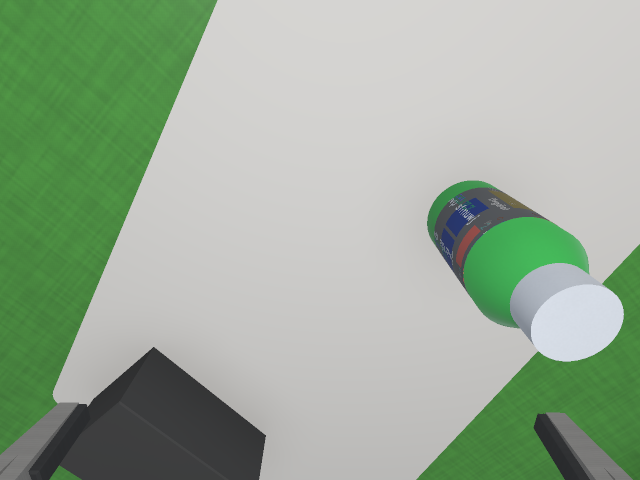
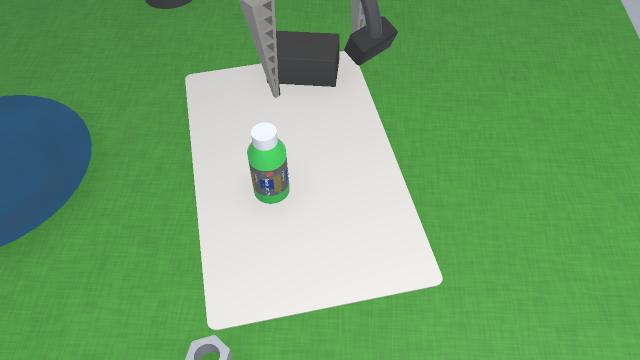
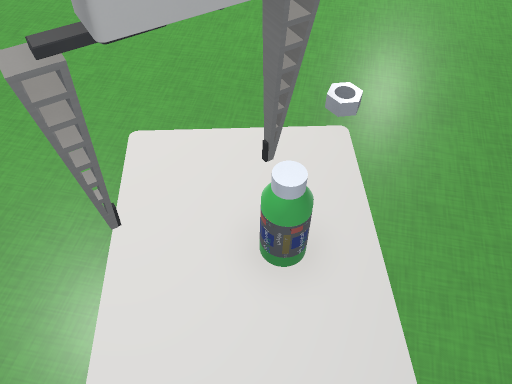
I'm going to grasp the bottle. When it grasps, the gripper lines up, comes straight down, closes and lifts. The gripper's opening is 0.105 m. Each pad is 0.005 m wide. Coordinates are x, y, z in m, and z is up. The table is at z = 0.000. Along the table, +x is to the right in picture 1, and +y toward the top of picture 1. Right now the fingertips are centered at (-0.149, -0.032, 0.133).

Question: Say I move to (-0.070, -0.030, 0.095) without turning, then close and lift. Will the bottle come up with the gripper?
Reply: Yes.

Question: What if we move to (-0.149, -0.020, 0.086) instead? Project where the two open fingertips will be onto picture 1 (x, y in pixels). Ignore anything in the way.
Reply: (158, 274) and (471, 282)
